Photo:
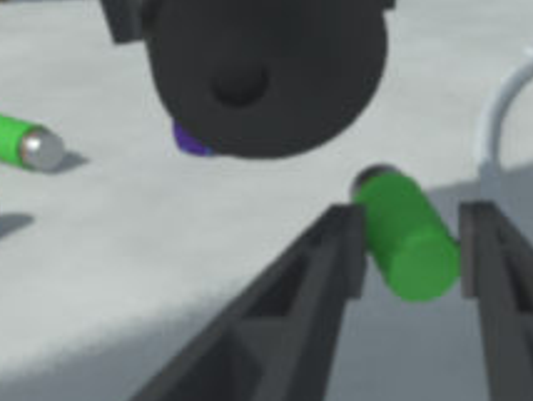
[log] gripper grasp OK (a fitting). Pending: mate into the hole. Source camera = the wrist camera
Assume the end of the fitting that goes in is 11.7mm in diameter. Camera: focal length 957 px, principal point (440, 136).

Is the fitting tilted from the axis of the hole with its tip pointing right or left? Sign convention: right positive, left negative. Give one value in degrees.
-1
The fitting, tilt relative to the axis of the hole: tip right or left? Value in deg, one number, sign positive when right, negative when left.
-1
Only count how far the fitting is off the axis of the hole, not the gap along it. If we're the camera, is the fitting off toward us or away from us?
away from us
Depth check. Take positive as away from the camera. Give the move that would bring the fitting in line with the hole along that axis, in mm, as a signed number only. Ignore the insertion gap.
-18.9
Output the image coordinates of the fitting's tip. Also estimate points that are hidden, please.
(377, 188)
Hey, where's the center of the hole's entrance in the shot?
(240, 81)
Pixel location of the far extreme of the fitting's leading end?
(387, 209)
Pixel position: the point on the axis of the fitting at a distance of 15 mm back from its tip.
(402, 230)
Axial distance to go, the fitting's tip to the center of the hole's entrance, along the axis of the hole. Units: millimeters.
29.4 mm
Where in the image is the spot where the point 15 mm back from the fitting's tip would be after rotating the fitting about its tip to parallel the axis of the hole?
(401, 229)
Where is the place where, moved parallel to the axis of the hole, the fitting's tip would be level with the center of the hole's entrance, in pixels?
(338, 122)
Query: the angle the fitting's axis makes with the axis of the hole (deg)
1
